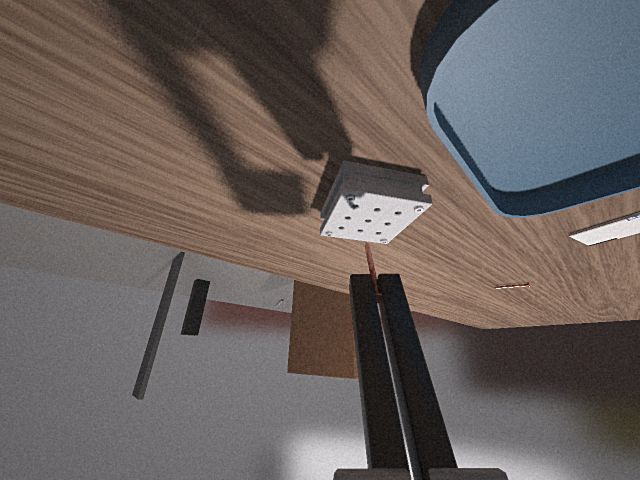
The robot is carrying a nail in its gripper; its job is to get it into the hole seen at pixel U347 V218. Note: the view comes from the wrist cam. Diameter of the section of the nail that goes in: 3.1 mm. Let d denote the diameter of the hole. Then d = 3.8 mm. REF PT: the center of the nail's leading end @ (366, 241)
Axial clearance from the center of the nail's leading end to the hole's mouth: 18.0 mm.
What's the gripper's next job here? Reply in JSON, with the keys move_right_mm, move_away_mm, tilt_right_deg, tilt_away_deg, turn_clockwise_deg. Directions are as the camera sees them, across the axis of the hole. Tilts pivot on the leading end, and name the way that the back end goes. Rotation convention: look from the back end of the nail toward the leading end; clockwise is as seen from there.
{"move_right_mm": -10.7, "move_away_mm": 2.6, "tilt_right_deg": -5, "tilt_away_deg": 21, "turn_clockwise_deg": 0}
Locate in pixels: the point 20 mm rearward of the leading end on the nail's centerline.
(371, 267)
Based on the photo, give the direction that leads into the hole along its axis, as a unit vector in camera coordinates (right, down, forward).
[0.03, -0.90, 0.44]
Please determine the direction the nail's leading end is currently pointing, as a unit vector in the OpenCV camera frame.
[0.00, -0.68, 0.74]
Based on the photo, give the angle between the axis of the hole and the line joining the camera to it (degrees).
59
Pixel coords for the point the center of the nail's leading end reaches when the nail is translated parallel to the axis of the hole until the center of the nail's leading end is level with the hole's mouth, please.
(364, 215)
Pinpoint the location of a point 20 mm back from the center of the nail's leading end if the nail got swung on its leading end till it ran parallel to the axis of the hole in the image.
(368, 274)
